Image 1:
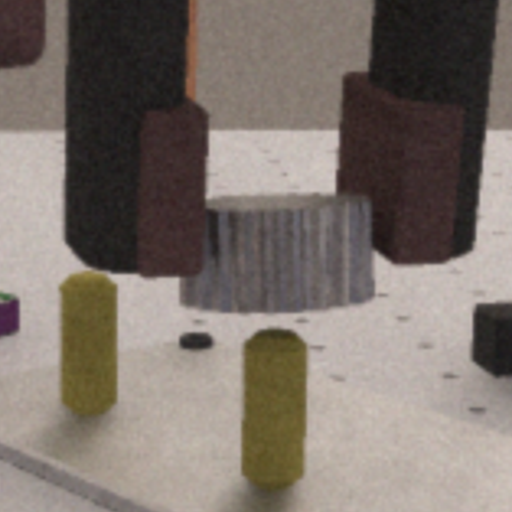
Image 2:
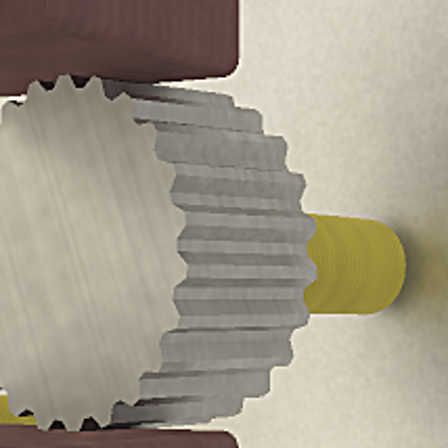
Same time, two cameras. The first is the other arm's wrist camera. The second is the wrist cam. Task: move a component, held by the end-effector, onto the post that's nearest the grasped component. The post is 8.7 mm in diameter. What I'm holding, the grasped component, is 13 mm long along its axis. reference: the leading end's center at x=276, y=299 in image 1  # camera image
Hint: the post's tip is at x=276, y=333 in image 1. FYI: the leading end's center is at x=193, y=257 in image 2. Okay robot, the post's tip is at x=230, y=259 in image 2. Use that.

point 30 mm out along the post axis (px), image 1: x=281, y=109
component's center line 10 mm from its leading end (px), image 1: x=274, y=225
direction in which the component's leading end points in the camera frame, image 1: [0.03, 0.98, 0.19]
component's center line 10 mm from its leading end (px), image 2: x=94, y=255
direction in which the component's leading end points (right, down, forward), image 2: [0.62, -0.01, 0.78]
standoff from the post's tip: 5 mm
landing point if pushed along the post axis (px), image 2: x=230, y=259
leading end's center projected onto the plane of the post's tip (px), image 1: x=276, y=333
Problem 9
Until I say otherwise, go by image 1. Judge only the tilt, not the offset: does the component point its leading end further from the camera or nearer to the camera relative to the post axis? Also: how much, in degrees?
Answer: 6° nearer
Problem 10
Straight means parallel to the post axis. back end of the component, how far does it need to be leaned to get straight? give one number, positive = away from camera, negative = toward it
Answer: -6°
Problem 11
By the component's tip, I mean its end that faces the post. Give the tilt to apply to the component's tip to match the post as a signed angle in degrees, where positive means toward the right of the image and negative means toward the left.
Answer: -3°
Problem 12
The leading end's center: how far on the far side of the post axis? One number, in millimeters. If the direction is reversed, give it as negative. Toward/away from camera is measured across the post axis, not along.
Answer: 0
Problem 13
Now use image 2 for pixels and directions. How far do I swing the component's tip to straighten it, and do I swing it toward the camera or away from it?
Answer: 6°, away from the camera
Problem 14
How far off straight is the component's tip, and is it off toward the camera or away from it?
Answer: 6°, toward the camera
